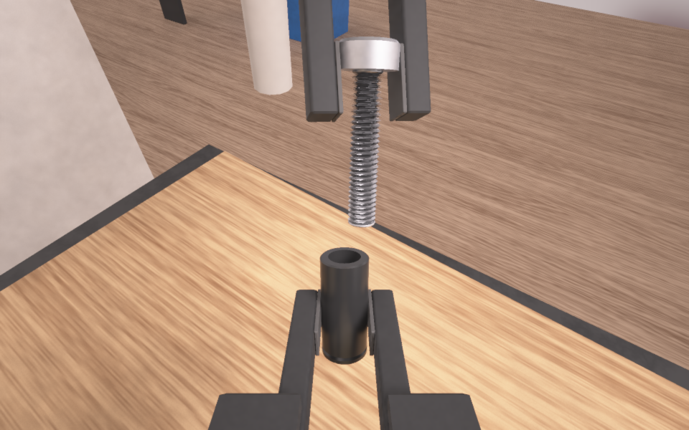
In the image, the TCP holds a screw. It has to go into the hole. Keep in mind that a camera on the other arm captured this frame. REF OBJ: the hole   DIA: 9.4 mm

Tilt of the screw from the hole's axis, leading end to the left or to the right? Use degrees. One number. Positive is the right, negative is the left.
-1
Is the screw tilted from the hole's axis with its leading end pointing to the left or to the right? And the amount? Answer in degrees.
left, 1°
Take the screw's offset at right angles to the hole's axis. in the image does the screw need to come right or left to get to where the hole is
left
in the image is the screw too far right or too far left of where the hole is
too far right
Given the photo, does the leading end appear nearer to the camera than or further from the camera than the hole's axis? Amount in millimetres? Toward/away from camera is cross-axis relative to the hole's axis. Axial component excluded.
further, 3.4 mm
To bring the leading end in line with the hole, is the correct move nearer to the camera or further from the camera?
nearer
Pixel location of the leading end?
x=361, y=222
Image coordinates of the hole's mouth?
x=344, y=256
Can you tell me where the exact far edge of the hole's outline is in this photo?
x=344, y=249
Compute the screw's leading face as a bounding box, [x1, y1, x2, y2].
[348, 218, 374, 227]
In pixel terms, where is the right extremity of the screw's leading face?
x=374, y=223
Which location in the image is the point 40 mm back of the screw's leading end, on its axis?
x=367, y=72
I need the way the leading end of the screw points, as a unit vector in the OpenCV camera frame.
[-0.02, 0.94, 0.34]
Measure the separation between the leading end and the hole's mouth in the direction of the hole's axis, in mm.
9.0 mm
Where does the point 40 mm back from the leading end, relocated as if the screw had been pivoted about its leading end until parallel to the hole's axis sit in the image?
x=363, y=73
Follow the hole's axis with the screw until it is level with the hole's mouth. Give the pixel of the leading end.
x=360, y=251
